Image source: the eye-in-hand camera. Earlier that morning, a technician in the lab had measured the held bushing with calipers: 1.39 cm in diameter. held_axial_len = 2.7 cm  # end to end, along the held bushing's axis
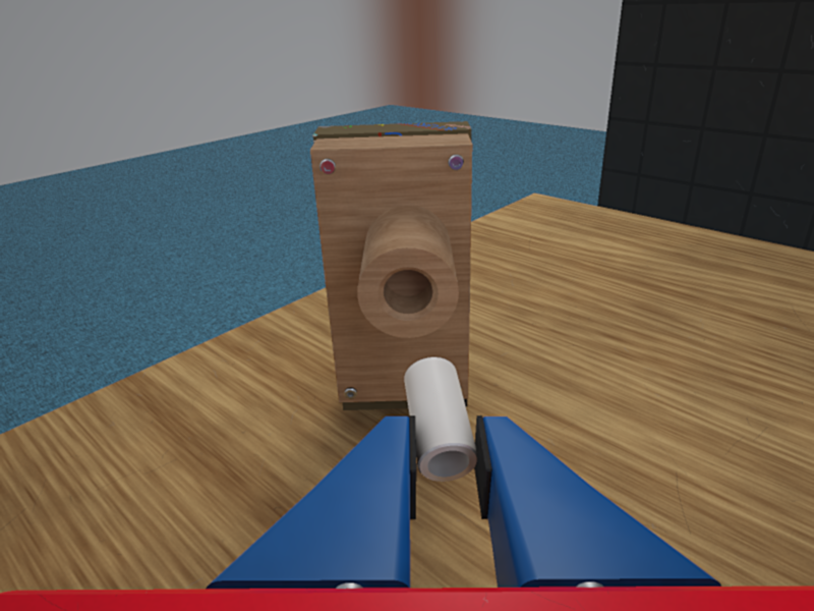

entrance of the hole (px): [408, 294]
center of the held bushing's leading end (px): [430, 376]
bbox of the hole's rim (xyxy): [383, 272, 432, 316]
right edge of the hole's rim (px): [433, 293]
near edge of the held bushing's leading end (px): [430, 357]
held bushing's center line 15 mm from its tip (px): [439, 421]
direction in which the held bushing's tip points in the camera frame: [-0.12, -0.61, 0.78]
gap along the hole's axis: 29.7 mm
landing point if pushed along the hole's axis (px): [426, 320]
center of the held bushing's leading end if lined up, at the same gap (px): [408, 347]
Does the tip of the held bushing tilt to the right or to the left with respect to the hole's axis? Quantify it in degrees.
6 degrees left
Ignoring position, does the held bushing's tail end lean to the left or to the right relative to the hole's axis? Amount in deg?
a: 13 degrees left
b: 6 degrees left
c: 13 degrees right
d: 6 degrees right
d
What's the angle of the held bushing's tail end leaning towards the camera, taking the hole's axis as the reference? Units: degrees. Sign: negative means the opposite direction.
-10
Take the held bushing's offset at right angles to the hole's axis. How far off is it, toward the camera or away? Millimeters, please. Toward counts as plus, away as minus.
-9.2 mm
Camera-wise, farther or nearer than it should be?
Farther
